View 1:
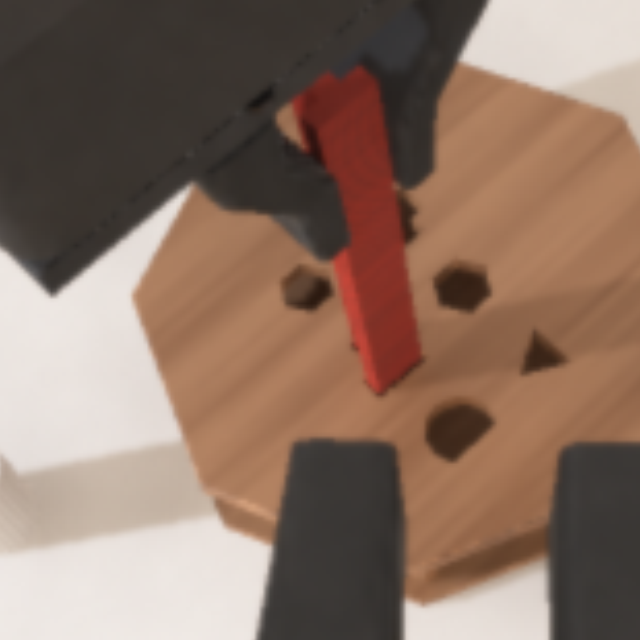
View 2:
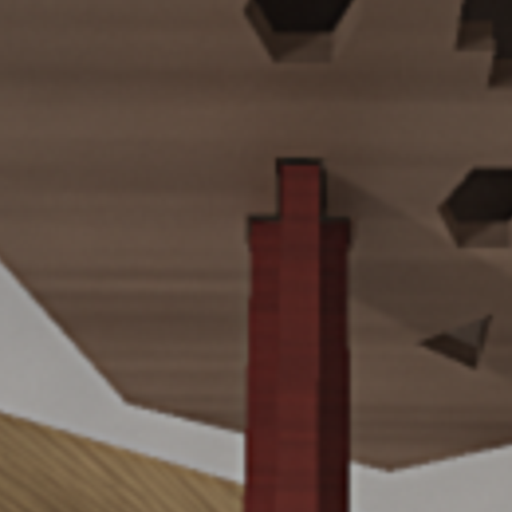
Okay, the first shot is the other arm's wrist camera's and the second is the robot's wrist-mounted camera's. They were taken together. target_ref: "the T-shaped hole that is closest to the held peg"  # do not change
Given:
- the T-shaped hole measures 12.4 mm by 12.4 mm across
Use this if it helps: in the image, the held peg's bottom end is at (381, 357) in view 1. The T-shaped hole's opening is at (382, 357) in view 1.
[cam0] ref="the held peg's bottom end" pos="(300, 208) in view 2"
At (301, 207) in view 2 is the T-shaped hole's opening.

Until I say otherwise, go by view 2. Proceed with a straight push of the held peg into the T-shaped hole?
Yes. It's lined up and straight, so push it straight in.
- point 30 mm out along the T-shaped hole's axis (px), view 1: (365, 283)
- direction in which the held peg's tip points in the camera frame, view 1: [0.04, 0.33, 0.95]
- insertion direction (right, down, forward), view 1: [0.04, 0.33, 0.94]
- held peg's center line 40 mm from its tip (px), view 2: (296, 495)
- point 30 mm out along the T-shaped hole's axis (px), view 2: (300, 416)
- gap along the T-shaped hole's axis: 0 mm
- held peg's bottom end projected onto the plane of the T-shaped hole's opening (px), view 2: (300, 206)
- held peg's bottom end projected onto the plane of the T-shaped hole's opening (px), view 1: (381, 357)
